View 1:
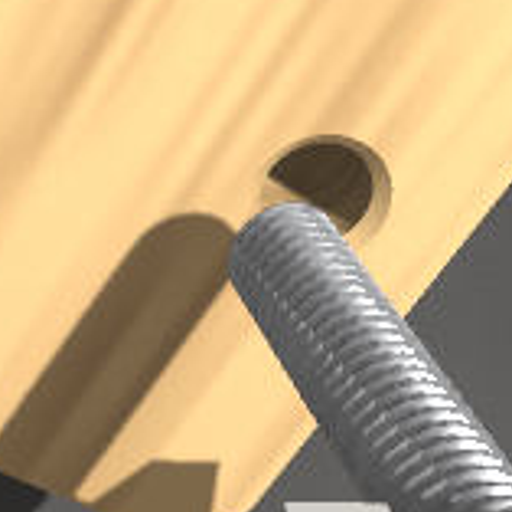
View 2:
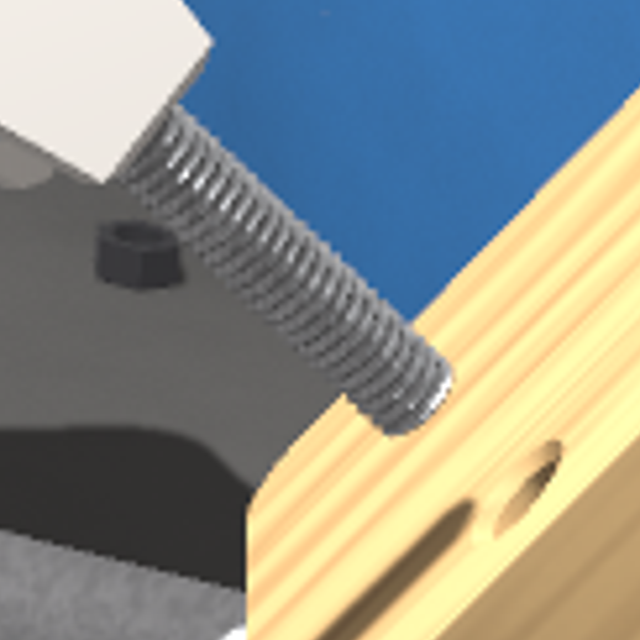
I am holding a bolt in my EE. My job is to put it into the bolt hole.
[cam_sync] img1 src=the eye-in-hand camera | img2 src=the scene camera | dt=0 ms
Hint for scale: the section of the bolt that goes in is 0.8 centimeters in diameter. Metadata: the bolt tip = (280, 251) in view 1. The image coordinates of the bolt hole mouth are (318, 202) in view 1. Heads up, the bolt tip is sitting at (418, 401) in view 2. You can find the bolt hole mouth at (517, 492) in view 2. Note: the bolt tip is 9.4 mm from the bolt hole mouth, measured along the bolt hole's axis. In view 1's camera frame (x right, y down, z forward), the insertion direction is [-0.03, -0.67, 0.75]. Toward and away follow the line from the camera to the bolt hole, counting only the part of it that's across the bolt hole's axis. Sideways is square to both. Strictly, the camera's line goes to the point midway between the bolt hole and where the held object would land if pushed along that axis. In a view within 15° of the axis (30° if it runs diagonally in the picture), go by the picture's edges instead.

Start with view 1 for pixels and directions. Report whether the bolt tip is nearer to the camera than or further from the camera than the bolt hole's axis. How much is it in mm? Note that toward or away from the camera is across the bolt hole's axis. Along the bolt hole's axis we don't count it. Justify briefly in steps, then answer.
View 1: tip at (280, 251), bolt hole at (318, 202)
View 2: tip at (418, 401), bolt hole at (517, 492)
Let g be the gap along the axis, d the offset away from view 1's camera, and s the offset to the right in view 1
s ≈ -3.5 mm
In view 1 it looks 2.1 mm out along the axis: 0.51 g + 0.86 d + 0.02 s = 2.1
In view 2 it looks 10.3 mm out along the axis: 0.96 g - 0.16 d - 0.24 s = 10.3
Solving: g = 9.4 mm, d = -3.0 mm
So: 3.0 mm nearer
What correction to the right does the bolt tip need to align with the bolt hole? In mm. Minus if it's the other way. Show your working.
Tip at (280, 251), bolt hole at (318, 202)
Gap along the axis ≈ 9.4 mm
Pushed straight in, it lands at (260, 184)
Its miss has a component of 50.1 px to the left
Scale that way ≈ 14.19 px/mm
Offset = 50.1 / 14.19 = 3.5 mm
So: +3.5
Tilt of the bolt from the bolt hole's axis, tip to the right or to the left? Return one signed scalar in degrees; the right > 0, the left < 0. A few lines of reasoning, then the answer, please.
Tip at (280, 251)
20 mm back along its center line: (391, 418)
If it were straight, that would be at (331, 426)
The difference has a component of 60.3 px to the right
At about 17.26 px/mm, that's 60.3 / 17.26 = 3.5 mm
Its back end leans asin(3.5 / 20) = 10° that way, so its tip points to the left
So: -10
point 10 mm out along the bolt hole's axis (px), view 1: (343, 275)
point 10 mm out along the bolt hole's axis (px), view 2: (421, 411)
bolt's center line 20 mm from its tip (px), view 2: (247, 237)
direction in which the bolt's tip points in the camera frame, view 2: [0.70, 0.67, 0.24]
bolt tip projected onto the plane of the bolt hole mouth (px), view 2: (507, 476)
